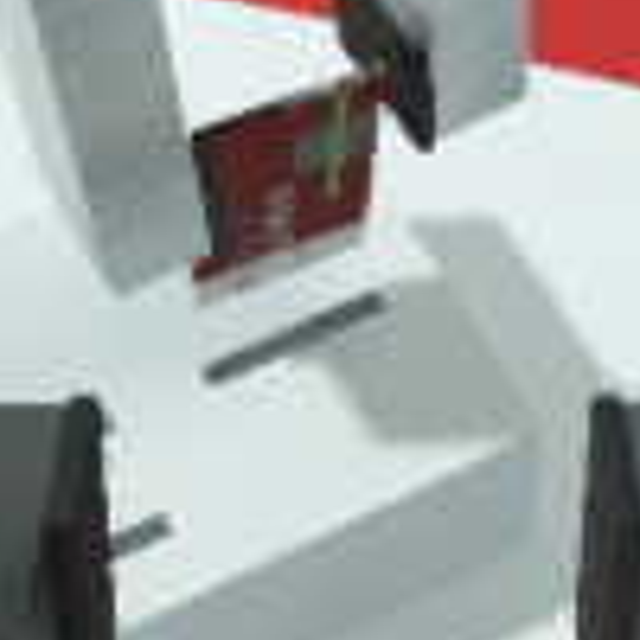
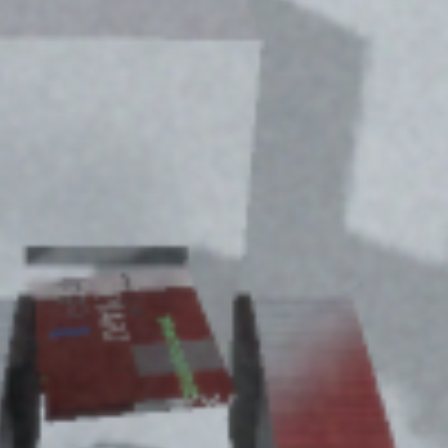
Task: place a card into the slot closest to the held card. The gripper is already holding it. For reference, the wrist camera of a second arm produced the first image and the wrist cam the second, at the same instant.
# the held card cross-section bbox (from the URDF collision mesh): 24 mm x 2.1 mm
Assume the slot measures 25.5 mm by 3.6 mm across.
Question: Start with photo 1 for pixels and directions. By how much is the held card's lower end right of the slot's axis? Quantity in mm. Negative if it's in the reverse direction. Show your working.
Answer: Leading end at [277, 272], slot at [293, 337]
Gap along the axis ≈ 11.9 mm
Pushed straight in, it lands at [281, 323]
Its miss has a component of 10.5 px left
Scale that way ≈ 7.7 px/mm
Offset = 10.5 / 7.7 = 1.4 mm
Final answer: -1.4
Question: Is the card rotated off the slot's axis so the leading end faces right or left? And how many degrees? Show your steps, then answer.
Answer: Leading end at [277, 272]
30 mm back along its center line: [289, 112]
If it were straight, that would be at [263, 124]
The difference has a component of 26.8 px right
At about 8.75 px/mm, that's 26.8 / 8.75 = 3.1 mm
Its rear end leans asin(3.1 / 30) = 6° that way, so its leading end points left
Final answer: Left, 6°
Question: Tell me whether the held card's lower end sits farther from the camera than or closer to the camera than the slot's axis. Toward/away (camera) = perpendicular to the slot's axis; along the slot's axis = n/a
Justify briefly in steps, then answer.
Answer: Photo 1: leading end at [277, 272], slot at [293, 337]
Photo 2: leading end at [106, 280], slot at [106, 257]
Let g be the gap along the axis, d the offset away from photo 1's camera, and s the offset to the right in photo 1
s ≈ -1.4 mm
In photo 1 it looks 8.4 mm out along the axis: 0.54 g + 0.84 d = 8.4
In photo 2 it looks 3.4 mm out along the axis: 0.49 g - 0.78 d + 0.38 s = 3.4
Solving: g = 11.8 mm, d = 2.4 mm
Final answer: Farther
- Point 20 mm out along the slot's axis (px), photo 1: [286, 249]
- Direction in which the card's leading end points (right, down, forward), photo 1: [-0.07, 0.52, 0.85]
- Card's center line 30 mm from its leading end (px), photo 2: [139, 398]
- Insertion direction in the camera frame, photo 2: [-0.04, -0.56, 0.82]
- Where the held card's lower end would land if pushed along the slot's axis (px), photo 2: [104, 241]
